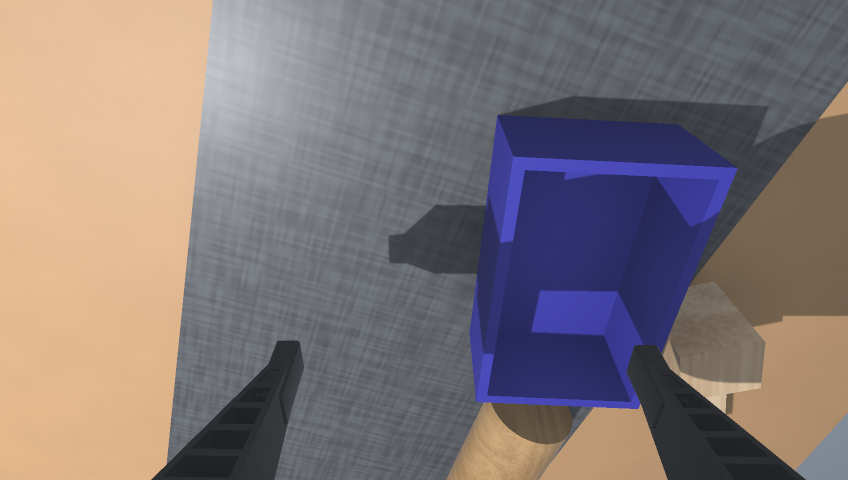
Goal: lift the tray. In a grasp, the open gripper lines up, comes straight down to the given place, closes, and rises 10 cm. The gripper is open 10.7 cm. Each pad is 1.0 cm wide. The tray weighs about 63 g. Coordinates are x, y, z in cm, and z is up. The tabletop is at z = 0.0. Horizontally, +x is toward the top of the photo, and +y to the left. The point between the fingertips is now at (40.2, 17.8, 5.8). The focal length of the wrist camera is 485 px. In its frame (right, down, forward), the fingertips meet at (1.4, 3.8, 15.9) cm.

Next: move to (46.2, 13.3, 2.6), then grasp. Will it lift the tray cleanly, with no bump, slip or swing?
Yes.
